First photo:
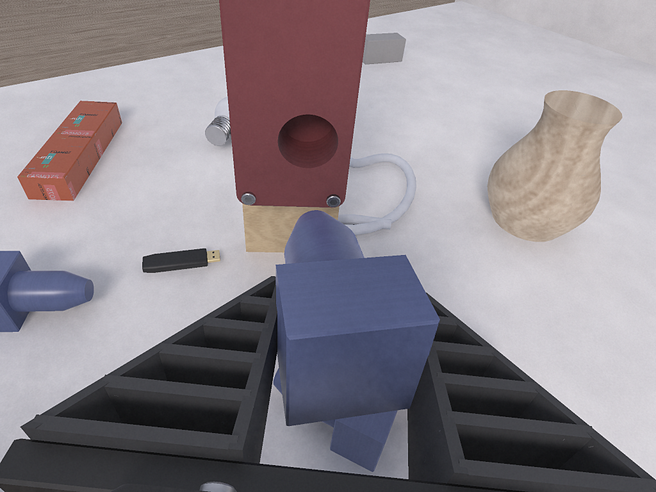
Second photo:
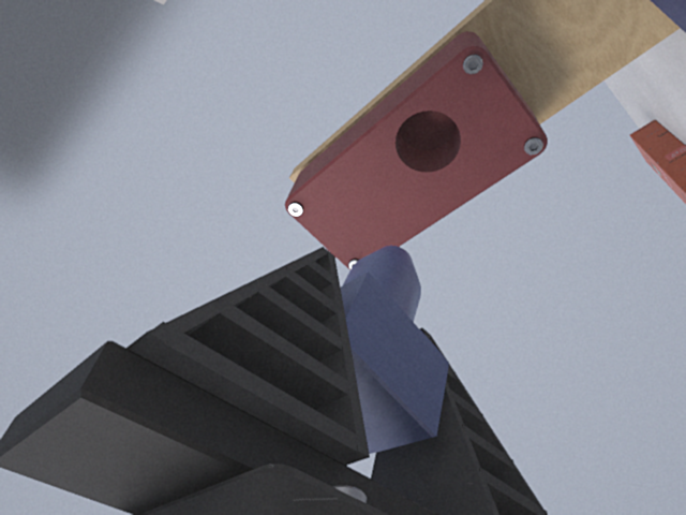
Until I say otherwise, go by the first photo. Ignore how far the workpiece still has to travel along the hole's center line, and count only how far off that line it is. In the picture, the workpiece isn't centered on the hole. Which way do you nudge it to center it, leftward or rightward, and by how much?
Leftward, 1.1 mm
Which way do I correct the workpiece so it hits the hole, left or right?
left
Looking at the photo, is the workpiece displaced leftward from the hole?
No
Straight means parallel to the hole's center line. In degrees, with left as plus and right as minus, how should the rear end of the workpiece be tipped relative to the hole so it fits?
+8°
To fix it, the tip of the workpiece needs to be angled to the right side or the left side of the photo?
It needs to be angled to the right side.
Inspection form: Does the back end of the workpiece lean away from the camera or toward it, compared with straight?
The back end leans 6° toward the camera.
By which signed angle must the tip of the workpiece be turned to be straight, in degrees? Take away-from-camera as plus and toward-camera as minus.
-6°
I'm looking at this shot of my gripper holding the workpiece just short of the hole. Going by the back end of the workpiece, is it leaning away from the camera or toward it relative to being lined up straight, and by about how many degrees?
Toward the camera, 6°
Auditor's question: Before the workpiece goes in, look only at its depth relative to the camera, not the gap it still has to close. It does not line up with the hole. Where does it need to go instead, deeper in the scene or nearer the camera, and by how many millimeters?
Deeper in the scene, 12.1 mm
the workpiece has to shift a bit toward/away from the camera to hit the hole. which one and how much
away, 12.1 mm
